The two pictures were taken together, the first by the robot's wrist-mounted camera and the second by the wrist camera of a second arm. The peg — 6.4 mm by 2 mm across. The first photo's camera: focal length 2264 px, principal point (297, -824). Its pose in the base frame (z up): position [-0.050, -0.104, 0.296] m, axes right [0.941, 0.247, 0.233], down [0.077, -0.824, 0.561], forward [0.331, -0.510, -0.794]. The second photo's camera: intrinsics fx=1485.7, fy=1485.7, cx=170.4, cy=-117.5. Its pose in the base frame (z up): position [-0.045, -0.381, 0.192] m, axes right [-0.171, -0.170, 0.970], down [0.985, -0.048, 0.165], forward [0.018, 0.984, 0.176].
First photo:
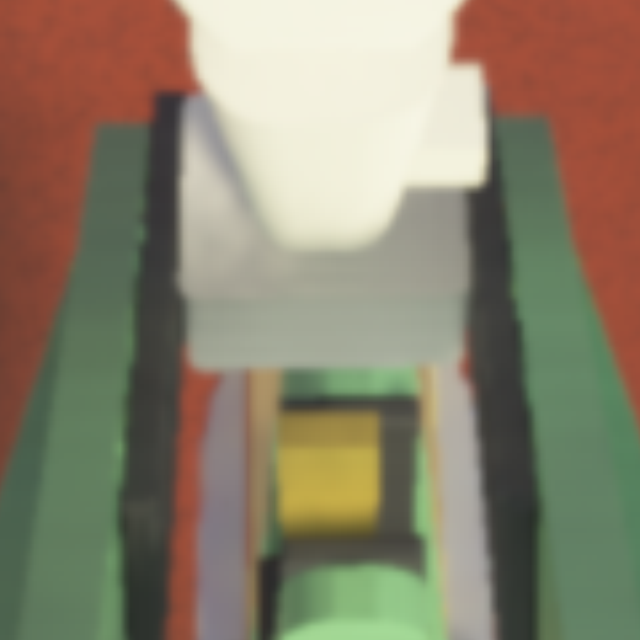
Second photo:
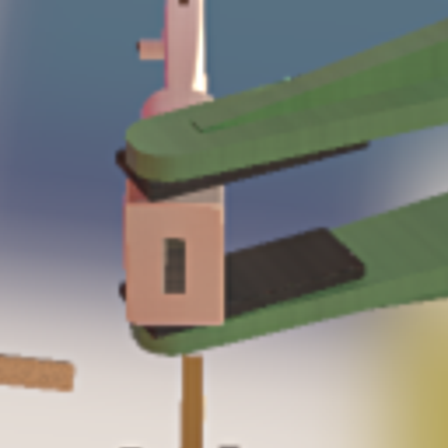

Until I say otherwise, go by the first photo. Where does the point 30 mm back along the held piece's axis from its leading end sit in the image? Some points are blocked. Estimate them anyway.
(320, 29)
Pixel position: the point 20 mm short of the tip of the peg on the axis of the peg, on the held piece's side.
(325, 312)
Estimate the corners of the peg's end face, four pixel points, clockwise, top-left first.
(276, 414), (377, 412), (379, 447), (276, 448)
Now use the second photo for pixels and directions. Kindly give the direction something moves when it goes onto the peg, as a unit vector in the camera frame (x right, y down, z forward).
[-0.03, 0.32, -0.95]
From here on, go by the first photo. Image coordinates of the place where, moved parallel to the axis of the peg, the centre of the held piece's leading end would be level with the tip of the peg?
(326, 389)
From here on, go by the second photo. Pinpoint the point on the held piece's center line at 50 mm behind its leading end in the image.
(184, 68)
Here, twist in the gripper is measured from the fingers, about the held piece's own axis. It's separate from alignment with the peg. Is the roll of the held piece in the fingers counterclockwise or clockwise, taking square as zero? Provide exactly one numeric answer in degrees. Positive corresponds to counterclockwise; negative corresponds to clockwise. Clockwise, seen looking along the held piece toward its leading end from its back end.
0
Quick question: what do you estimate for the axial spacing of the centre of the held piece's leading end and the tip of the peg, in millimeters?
20.1 mm
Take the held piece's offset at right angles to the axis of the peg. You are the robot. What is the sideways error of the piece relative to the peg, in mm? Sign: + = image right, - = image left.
-2.4 mm
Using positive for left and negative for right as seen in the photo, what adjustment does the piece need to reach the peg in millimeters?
-2.4 mm
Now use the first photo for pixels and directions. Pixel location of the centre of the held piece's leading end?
(324, 268)
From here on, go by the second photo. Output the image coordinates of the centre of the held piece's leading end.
(174, 266)
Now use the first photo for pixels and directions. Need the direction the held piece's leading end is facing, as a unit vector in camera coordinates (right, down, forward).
[0.01, 0.72, 0.69]
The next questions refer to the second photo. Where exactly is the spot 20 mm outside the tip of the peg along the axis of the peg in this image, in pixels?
(196, 267)
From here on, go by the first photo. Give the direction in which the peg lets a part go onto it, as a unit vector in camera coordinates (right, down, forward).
[0.01, 0.72, 0.69]
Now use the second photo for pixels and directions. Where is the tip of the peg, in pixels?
(193, 383)
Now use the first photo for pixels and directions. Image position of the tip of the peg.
(327, 430)
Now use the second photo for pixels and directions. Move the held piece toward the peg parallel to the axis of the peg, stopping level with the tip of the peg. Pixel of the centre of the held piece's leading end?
(168, 383)
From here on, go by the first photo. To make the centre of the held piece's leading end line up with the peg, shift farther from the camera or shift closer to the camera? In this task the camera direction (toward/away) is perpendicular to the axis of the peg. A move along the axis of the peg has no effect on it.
closer
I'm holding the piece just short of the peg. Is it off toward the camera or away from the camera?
It's off away from the camera.
